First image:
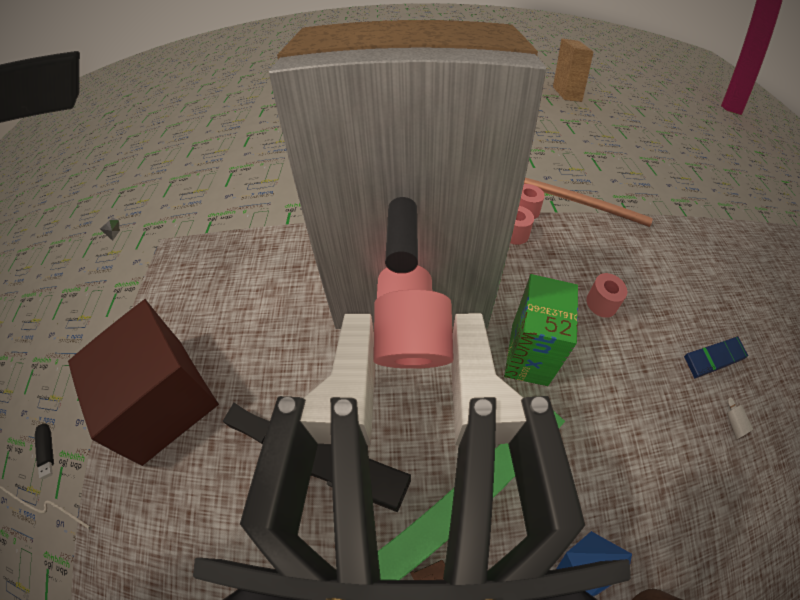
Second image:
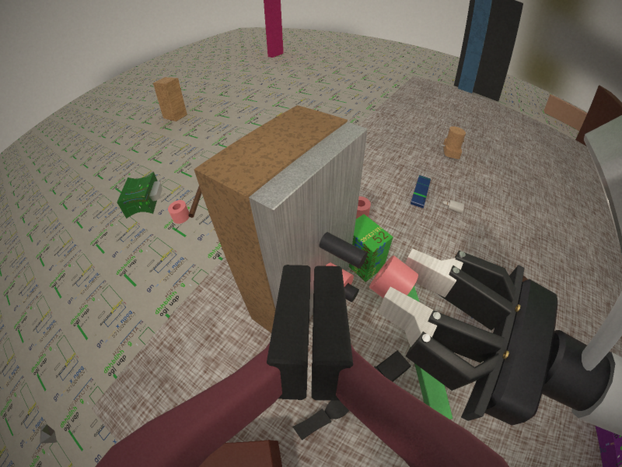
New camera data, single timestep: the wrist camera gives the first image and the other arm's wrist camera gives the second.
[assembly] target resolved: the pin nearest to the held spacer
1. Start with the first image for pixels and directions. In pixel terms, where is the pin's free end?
[401, 262]
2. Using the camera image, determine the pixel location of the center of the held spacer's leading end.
[412, 303]
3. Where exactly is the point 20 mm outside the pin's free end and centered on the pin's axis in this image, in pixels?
[400, 311]
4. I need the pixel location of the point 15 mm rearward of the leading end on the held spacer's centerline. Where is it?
[413, 347]
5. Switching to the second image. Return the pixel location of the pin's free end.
[363, 260]
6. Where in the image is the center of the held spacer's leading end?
[381, 271]
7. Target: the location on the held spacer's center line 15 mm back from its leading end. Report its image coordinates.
[399, 285]
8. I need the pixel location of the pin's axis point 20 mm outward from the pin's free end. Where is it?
[391, 275]
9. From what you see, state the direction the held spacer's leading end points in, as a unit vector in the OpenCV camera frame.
[-0.79, -0.60, 0.15]
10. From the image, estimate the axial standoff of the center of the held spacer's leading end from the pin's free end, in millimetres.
12.2 mm
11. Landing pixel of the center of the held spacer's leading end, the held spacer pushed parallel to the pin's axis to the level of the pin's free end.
[364, 262]
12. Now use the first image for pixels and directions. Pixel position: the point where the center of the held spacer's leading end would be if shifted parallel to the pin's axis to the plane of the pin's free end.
[412, 275]
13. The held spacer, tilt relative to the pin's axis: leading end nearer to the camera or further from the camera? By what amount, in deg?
Nearer, 17 degrees
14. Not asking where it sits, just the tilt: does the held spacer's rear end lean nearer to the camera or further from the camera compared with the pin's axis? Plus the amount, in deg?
Further, 17 degrees
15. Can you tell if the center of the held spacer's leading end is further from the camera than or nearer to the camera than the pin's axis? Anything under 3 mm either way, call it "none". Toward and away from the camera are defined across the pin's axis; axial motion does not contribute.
Further
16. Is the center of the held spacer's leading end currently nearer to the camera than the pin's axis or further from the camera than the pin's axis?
Further
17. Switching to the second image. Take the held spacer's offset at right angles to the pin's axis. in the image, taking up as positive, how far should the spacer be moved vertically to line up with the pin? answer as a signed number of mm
+0.6 mm
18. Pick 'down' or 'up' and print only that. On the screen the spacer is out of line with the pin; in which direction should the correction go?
up
